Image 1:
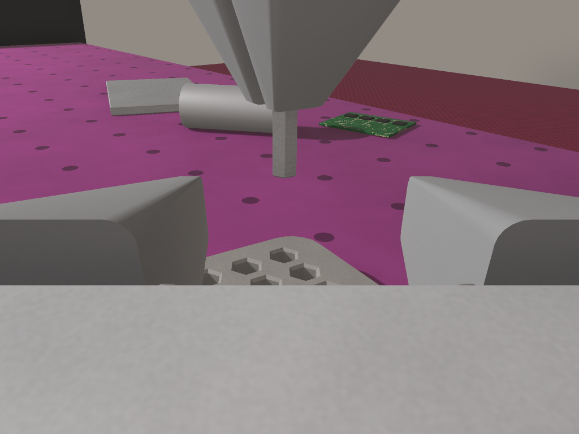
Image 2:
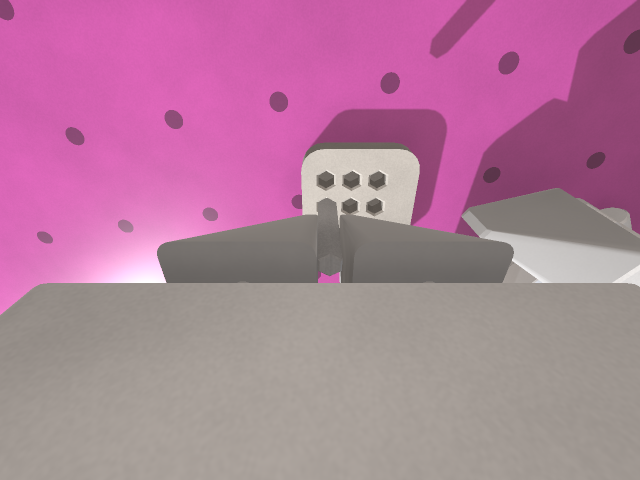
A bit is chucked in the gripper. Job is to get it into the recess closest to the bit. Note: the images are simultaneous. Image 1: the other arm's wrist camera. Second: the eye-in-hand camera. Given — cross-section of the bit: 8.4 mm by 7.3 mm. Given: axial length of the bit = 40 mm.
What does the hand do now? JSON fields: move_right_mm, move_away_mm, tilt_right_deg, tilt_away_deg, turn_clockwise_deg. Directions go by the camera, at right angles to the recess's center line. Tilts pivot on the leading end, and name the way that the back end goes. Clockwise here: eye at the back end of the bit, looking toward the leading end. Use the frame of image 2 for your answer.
{"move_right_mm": 0.0, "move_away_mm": -0.2, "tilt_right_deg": 0, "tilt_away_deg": 0, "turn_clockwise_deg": 0}
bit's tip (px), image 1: [284, 174]
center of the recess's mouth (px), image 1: [283, 254]
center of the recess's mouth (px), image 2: [326, 180]
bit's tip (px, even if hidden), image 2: [327, 206]
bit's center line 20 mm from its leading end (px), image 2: [328, 231]
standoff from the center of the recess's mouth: 28.9 mm
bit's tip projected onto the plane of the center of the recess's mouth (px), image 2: [326, 180]
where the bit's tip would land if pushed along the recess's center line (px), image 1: [283, 255]
